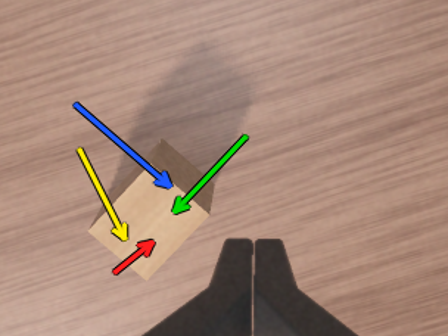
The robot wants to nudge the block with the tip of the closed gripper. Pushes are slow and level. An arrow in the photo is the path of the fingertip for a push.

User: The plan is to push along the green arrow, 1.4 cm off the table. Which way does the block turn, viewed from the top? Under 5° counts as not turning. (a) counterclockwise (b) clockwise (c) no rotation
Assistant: b
